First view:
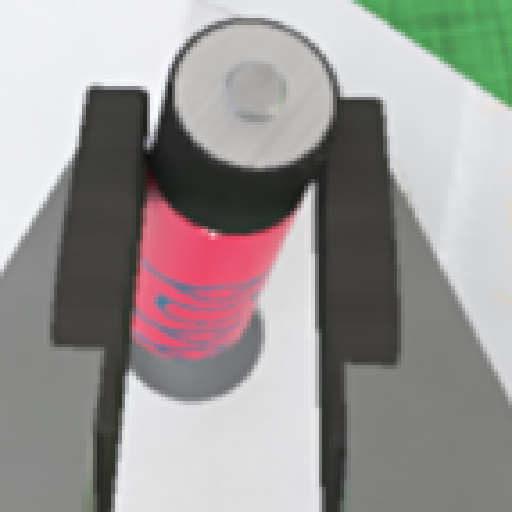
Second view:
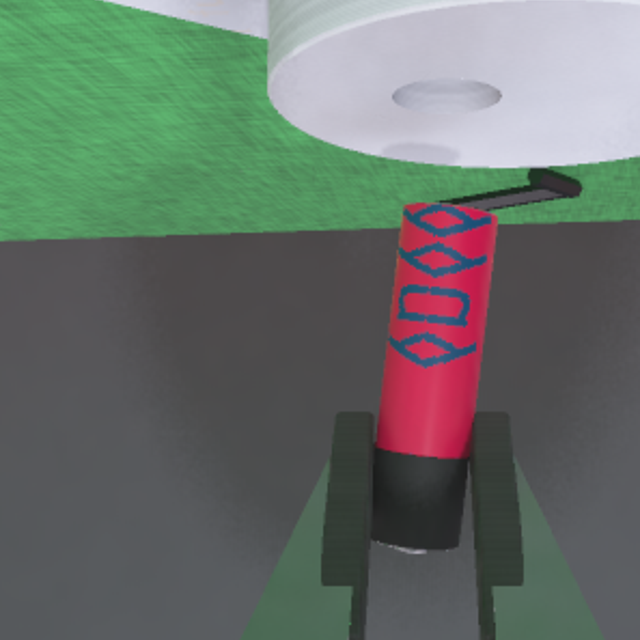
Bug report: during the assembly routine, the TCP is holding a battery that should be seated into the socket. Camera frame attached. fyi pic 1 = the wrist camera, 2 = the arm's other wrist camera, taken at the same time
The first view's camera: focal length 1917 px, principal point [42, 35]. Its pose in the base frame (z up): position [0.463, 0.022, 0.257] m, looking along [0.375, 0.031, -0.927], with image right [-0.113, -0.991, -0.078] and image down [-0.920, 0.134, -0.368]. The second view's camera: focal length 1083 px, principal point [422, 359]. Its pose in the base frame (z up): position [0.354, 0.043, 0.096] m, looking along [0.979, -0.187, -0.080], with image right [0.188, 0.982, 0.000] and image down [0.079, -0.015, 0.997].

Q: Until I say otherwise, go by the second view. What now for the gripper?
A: Tilt the battery's rear end 6.9° right and 5.2° towards the camera, pivoting on its tip. Then guide it straight in.
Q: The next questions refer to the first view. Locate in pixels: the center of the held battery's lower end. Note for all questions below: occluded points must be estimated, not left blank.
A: [184, 294]
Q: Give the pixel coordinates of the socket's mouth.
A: [191, 329]
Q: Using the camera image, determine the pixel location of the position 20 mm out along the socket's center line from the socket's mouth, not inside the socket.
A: [189, 285]
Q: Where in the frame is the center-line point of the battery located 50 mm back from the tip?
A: [254, 93]
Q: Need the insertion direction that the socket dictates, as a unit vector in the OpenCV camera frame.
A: [0.08, 0.37, 0.93]
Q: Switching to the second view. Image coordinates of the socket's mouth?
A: [446, 97]
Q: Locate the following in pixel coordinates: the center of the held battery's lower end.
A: [450, 209]
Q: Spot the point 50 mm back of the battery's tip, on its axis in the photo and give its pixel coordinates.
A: [411, 541]
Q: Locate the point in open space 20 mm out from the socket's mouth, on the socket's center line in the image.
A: [447, 227]
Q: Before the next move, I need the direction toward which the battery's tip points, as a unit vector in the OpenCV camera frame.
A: [0.12, -0.99, -0.01]
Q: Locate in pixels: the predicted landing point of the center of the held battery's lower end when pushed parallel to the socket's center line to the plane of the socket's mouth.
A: [450, 96]
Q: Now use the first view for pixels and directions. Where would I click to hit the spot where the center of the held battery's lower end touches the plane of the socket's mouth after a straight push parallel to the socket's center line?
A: [185, 332]
